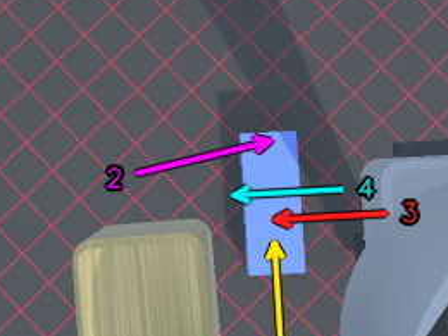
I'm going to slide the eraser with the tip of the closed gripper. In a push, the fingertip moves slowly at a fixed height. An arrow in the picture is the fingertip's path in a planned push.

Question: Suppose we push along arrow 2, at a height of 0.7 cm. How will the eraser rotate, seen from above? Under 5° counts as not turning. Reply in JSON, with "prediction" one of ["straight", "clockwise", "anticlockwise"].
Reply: {"prediction": "clockwise"}
